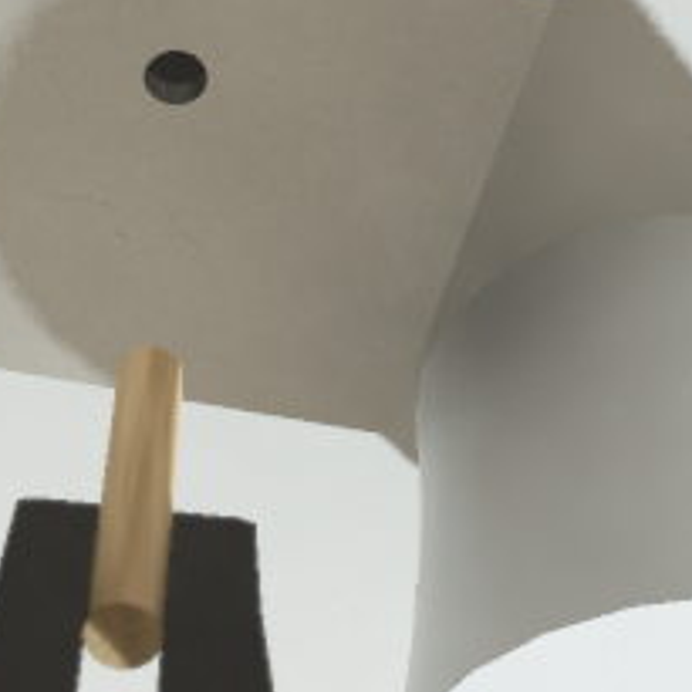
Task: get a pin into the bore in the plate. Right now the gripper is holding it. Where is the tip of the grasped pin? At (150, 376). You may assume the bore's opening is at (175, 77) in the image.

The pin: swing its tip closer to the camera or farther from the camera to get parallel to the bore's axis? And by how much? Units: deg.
Closer, 16 deg
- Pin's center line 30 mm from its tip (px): (130, 562)
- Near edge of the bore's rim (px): (178, 50)
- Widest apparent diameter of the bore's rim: 64 px
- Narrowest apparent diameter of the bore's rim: 54 px
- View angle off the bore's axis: 35 deg
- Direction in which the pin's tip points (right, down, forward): [0.10, -0.56, 0.82]
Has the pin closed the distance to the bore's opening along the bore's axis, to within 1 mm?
No
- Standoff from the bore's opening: 40 mm
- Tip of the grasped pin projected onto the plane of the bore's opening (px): (175, 84)
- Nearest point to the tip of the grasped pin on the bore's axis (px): (150, 369)
